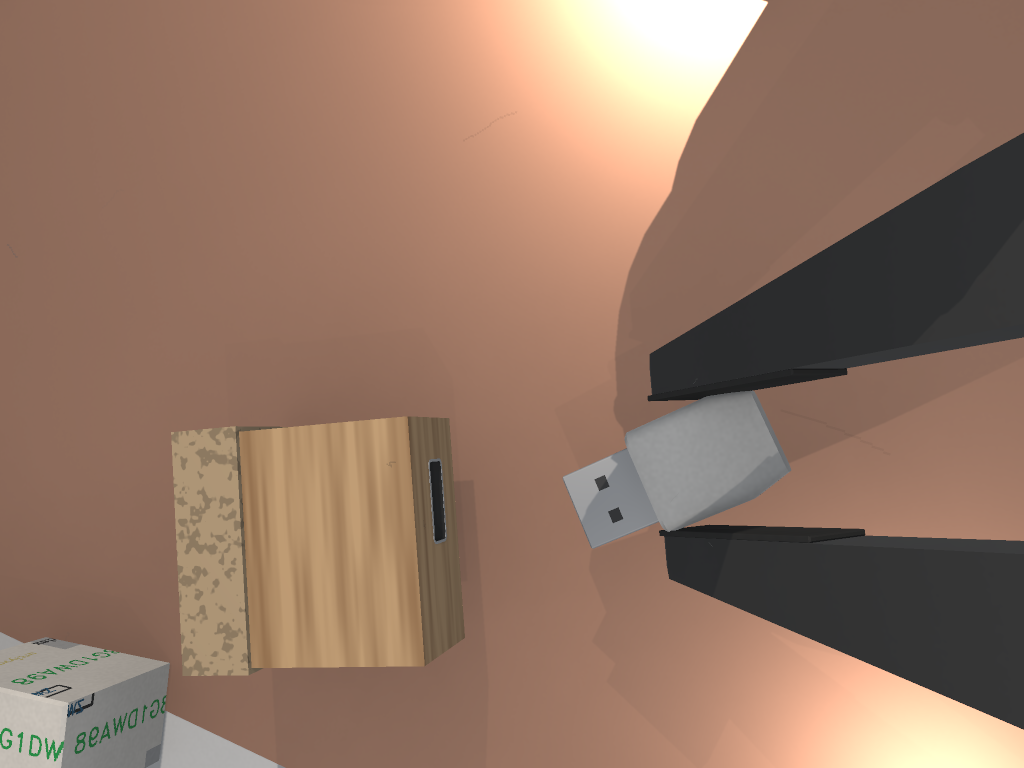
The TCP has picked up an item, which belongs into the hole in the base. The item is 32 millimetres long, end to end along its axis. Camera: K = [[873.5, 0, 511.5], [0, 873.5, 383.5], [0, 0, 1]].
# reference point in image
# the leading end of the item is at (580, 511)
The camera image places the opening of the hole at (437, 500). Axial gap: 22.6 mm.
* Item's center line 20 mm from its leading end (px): (697, 461)
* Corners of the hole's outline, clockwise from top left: (429, 462), (440, 460), (445, 538), (434, 542)
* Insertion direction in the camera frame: [-0.96, 0.10, 0.26]
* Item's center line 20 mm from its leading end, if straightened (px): (710, 504)
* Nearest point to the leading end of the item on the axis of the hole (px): (575, 491)
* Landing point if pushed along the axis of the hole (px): (444, 519)

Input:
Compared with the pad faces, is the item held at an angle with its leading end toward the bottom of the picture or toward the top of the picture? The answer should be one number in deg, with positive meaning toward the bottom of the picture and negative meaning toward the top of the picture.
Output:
19

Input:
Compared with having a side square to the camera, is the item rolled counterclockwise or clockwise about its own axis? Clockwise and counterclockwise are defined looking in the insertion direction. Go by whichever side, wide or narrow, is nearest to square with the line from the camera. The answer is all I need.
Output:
Clockwise

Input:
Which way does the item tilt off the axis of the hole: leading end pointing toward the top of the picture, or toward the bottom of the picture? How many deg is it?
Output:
19° down

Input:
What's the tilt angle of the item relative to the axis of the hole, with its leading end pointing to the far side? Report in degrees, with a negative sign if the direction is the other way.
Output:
7

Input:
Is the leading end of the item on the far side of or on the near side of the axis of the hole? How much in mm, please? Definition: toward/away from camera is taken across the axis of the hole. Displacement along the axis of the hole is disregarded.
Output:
3 mm to the far side

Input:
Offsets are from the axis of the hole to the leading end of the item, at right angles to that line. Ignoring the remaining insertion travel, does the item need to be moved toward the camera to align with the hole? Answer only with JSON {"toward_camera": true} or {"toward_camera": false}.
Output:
{"toward_camera": true}

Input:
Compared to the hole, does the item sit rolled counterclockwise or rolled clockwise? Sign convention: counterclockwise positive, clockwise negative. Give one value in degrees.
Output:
-2
